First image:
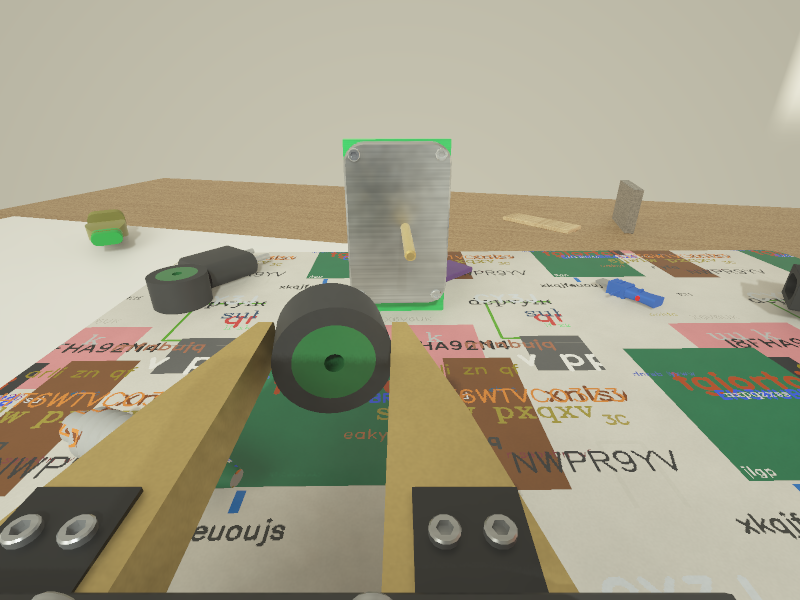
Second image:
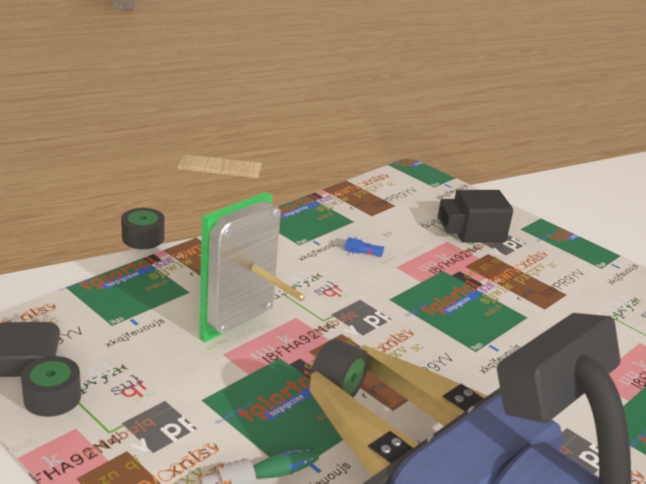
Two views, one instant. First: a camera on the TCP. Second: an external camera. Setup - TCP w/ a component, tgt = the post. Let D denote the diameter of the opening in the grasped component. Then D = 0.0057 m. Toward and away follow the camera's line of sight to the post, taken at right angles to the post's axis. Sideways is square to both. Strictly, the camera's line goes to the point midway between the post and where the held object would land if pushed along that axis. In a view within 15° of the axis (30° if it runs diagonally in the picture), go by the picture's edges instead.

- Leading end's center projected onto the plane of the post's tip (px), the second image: (269, 326)
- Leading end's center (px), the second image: (325, 364)
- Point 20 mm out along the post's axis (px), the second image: (326, 313)
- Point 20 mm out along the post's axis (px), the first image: (413, 273)
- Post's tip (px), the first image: (410, 256)
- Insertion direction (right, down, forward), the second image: [-0.72, -0.41, 0.56]
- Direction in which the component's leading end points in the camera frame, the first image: [-0.21, -0.38, 0.90]
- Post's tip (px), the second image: (303, 298)
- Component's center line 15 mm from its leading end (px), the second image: (346, 374)
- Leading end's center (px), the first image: (330, 331)
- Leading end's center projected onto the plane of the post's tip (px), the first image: (343, 276)
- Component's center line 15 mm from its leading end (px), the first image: (333, 354)
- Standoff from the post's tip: 47.1 mm
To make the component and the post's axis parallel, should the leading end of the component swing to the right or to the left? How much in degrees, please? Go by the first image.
Right, 10 deg
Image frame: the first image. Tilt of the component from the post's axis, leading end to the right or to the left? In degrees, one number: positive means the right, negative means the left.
-10
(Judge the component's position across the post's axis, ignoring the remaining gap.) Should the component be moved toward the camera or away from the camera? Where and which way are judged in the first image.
toward the camera
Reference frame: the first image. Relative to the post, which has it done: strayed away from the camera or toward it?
away
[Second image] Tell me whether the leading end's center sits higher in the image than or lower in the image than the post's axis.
Lower
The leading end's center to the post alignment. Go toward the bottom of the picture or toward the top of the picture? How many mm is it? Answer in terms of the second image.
Up, 26.0 mm
